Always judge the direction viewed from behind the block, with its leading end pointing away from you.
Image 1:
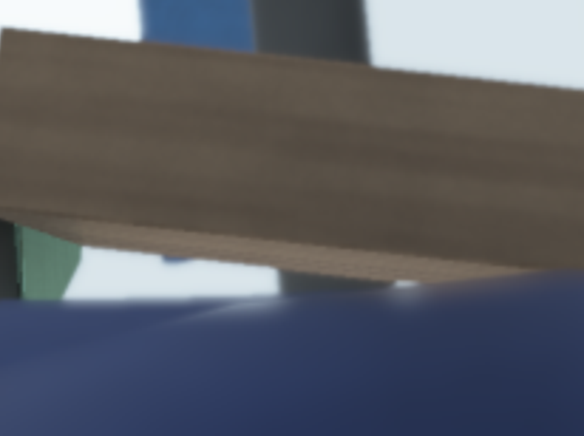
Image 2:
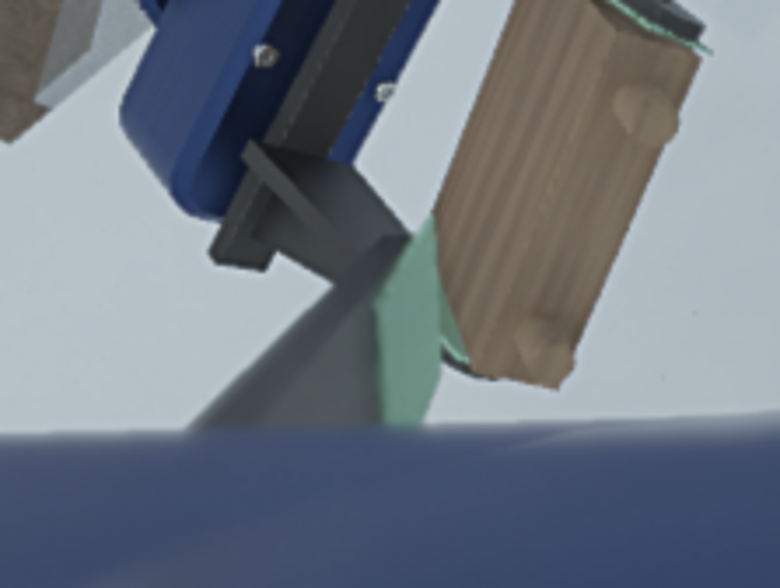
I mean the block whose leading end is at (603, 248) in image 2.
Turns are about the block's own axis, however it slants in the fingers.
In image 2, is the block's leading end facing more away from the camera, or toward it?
Toward
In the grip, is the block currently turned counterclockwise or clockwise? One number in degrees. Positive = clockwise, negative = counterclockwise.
8
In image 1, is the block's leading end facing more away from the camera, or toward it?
Away
